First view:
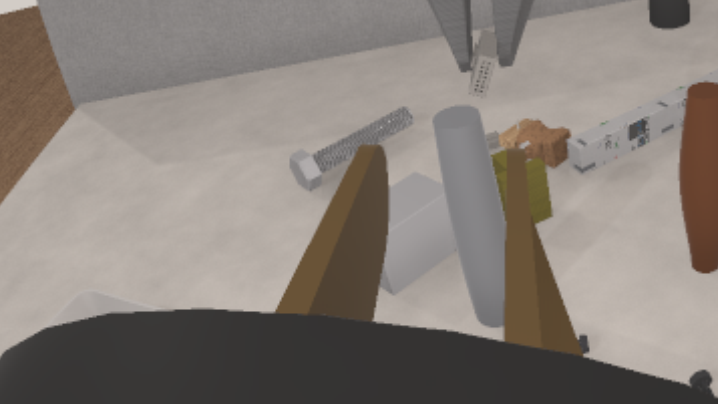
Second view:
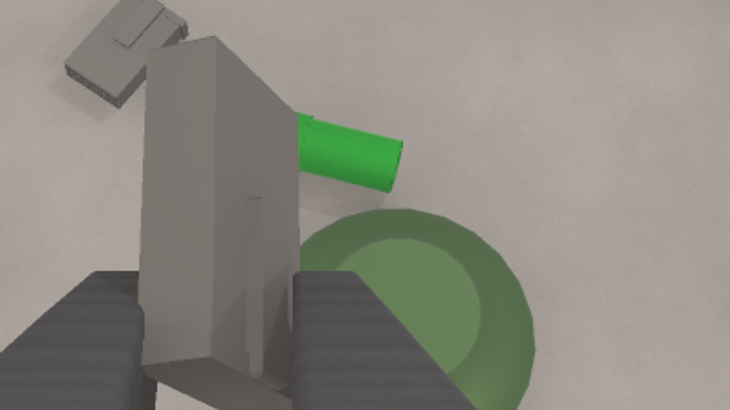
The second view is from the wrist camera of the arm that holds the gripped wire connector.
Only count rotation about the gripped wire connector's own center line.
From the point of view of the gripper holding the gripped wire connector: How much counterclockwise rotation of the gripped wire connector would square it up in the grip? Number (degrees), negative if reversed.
-23
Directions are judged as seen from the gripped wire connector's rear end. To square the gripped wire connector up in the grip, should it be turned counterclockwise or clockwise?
Clockwise
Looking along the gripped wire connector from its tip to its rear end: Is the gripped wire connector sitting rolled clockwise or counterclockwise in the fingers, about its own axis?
Clockwise
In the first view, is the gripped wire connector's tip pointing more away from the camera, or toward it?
Toward
